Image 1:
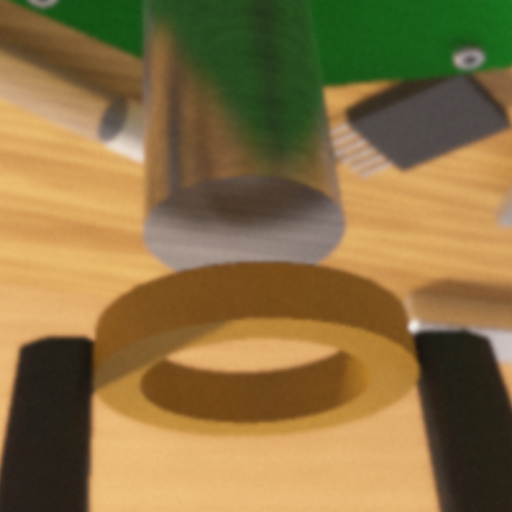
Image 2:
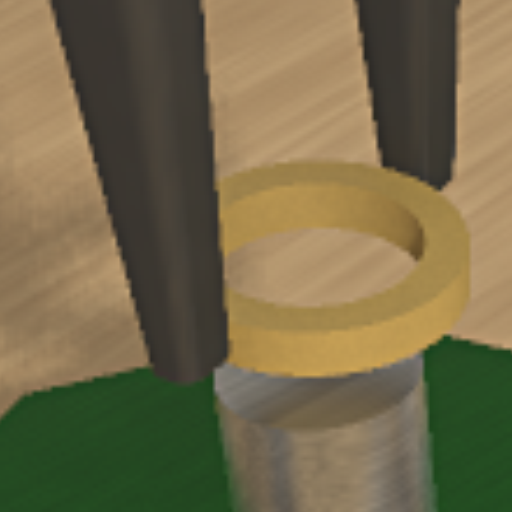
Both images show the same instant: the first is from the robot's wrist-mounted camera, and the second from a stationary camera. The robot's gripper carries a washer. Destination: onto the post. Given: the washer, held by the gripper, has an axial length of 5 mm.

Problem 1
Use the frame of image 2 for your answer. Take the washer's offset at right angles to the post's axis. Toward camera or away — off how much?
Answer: 0.7 mm toward the camera.

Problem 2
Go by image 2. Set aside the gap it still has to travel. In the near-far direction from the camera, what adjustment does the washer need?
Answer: Move it farther from the camera.

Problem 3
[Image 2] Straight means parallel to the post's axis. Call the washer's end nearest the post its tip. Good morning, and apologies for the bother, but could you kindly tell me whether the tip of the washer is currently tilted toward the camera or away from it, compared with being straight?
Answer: Away

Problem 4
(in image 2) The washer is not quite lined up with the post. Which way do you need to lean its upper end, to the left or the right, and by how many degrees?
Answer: To the left, 3°
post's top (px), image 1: (243, 232)
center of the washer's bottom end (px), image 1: (250, 329)
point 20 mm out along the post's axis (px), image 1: (259, 435)
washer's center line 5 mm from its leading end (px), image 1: (254, 382)
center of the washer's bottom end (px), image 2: (316, 288)
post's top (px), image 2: (318, 370)
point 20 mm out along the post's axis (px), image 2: (297, 194)
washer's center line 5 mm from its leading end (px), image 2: (313, 244)
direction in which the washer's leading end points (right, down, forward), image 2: [-0.03, 0.75, 0.67]
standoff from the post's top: 9.9 mm
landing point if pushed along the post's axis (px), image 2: (326, 373)
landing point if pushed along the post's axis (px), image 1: (243, 237)
